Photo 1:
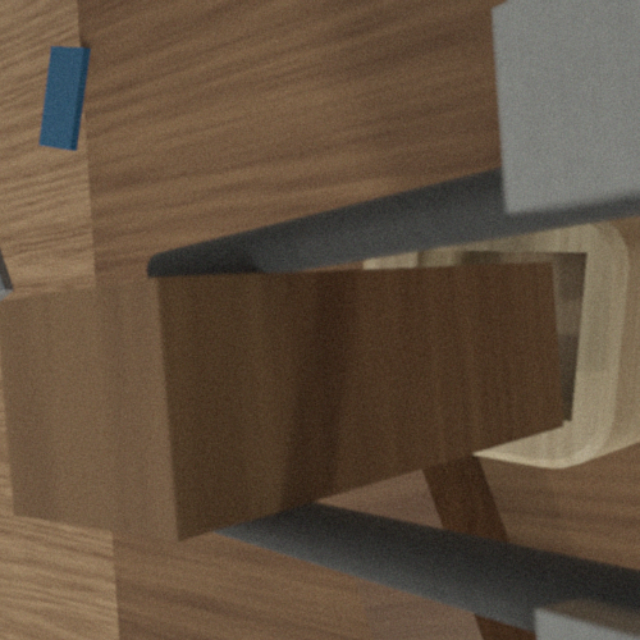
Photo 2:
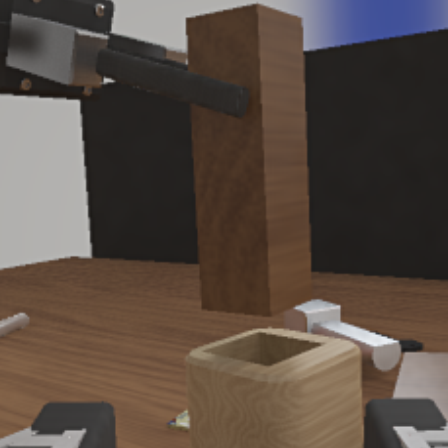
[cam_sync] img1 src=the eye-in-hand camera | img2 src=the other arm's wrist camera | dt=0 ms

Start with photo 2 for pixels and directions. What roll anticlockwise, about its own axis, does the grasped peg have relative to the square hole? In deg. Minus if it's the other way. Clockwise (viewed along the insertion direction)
+8

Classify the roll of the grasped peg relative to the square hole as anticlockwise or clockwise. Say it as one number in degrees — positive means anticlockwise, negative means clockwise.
+8

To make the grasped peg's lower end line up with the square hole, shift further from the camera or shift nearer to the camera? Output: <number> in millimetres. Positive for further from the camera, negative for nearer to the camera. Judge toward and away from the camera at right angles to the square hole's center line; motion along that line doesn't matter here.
-4.0

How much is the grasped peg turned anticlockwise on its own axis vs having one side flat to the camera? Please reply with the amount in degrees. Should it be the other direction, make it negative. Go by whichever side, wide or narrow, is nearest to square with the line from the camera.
-33

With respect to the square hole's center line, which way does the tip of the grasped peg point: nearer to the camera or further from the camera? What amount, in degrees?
0°

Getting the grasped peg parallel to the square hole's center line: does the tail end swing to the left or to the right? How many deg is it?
0°
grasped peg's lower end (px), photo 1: [472, 348]
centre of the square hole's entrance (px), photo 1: [490, 331]
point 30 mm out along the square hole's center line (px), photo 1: [414, 341]
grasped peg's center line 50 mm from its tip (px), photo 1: [321, 371]
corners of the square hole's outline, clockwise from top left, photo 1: [417, 250], [587, 252], [571, 421], [408, 398]
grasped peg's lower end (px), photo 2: [257, 304]
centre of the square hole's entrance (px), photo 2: [263, 347]
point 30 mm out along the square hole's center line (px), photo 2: [260, 266]
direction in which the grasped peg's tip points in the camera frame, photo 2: [0.05, 0.99, 0.12]
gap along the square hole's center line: 15.0 mm
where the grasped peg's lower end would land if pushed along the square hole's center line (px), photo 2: [259, 344]
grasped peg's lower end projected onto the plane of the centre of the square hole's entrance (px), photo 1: [508, 342]
